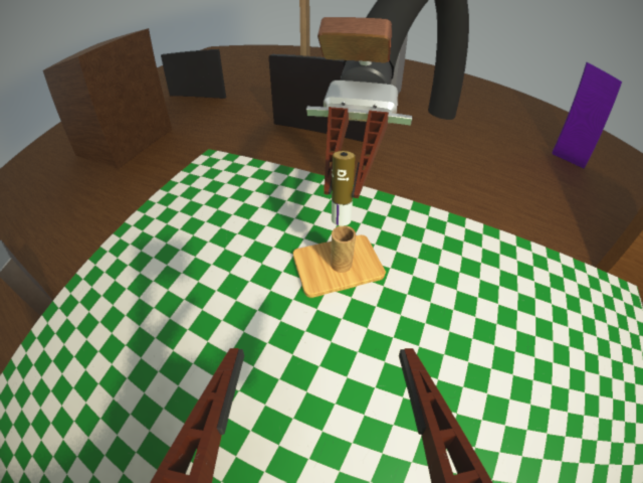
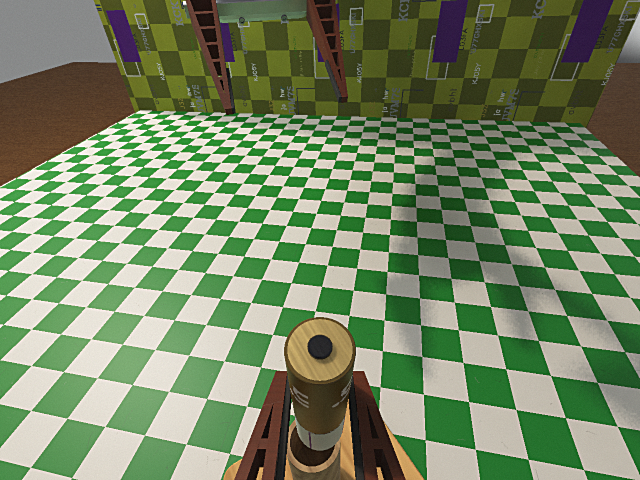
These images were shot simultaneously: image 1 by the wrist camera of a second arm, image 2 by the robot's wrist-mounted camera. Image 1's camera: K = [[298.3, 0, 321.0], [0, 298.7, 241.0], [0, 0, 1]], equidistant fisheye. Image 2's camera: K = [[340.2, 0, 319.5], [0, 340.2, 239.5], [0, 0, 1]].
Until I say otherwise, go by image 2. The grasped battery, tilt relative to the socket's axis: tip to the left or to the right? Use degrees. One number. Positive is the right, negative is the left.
-1
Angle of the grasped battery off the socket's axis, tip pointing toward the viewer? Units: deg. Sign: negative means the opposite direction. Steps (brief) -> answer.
Tip at (320, 423)
50 mm back along its center line: (320, 372)
If it were straight, that would be at (313, 349)
The difference has a component of 21.7 px toward the viewer
At about 3.07 px/mm, that's 21.7 / 3.07 = 7.1 mm
Its top leans asin(7.1 / 50) = 8° that way, so its tip points away from the viewer
=> -8
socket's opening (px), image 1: (343, 234)
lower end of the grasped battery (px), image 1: (341, 220)
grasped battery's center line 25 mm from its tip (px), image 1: (342, 197)
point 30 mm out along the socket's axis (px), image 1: (345, 211)
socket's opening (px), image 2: (312, 440)
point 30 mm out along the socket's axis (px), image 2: (308, 407)
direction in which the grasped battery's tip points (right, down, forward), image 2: [0.00, 0.69, 0.73]
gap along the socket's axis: 17.2 mm
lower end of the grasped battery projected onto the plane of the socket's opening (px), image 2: (321, 442)
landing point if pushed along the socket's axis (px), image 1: (340, 233)
